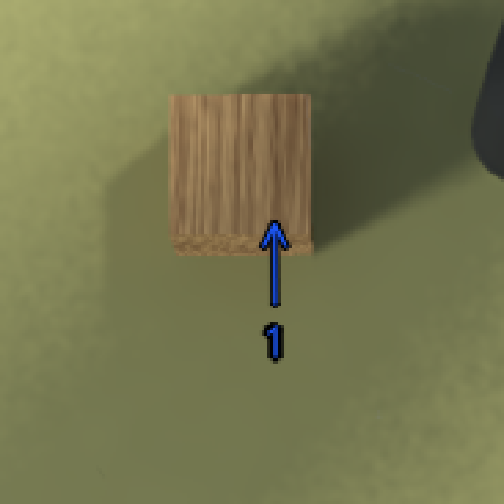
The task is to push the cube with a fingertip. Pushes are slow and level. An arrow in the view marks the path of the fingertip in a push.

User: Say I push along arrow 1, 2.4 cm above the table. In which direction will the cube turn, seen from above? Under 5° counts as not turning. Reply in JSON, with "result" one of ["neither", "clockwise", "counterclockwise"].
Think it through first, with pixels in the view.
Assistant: The push goes from [275, 304] to [274, 224].
In the view, it goes mostly up.
The center of mass is at [242, 176].
The push's line passes right of the center of mass.
Pushing up, right of the center of mass, turns it counterclockwise.
Answer: {"result": "counterclockwise"}
